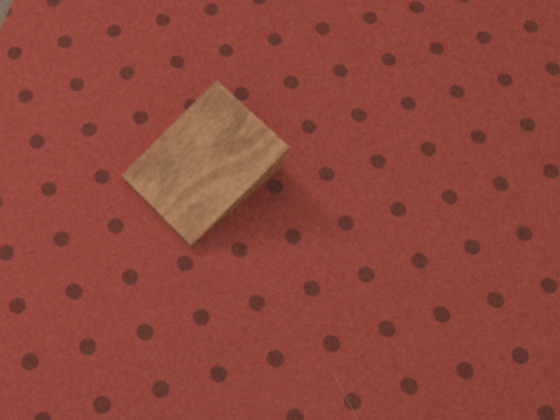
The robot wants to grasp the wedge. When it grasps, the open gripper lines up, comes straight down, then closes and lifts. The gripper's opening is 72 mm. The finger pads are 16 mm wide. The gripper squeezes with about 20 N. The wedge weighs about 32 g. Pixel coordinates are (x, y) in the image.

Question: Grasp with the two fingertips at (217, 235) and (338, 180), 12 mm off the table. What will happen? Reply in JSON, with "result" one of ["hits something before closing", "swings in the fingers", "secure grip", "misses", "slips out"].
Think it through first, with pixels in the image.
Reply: Way in: clear.
Between the pads: nothing. They close 5 mm to the side of it.
Answer: {"result": "misses"}
